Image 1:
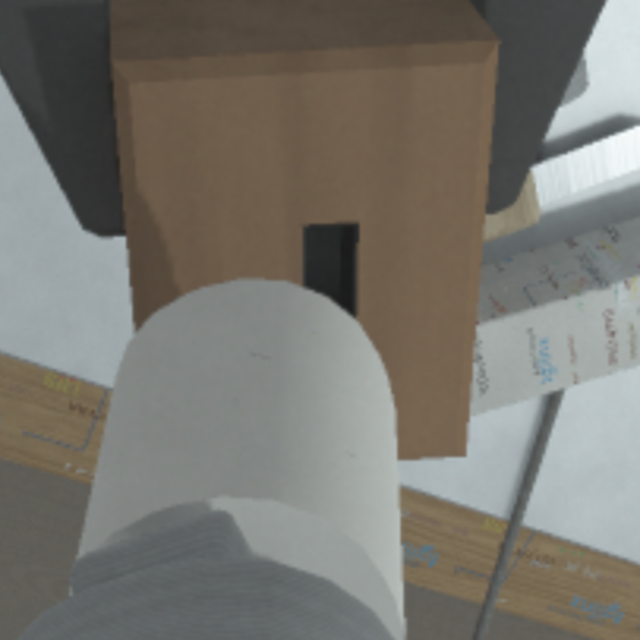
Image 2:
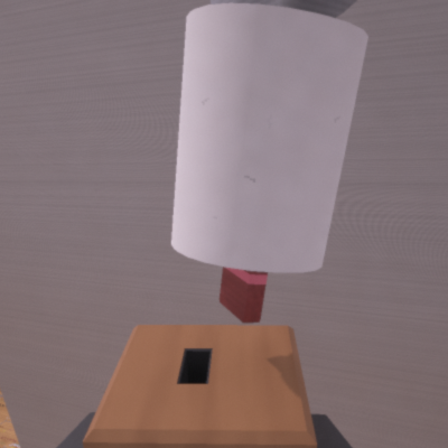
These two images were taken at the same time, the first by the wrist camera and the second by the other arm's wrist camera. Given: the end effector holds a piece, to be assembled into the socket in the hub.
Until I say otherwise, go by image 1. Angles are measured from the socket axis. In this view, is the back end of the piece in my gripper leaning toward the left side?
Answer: Yes
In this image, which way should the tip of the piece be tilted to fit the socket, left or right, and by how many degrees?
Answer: Left, 8.0 degrees
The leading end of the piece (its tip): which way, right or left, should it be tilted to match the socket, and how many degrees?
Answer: Left, 8.0°
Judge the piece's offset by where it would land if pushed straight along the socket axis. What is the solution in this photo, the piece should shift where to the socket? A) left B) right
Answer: B
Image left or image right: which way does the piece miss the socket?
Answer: Image left
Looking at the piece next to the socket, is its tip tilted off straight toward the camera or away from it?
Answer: Its tip is tilted off toward the camera.
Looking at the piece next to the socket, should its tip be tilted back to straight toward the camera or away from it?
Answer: Its tip should be tilted back away from the camera.
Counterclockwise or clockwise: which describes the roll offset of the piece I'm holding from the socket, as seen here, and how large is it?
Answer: Counterclockwise, 22.2°.
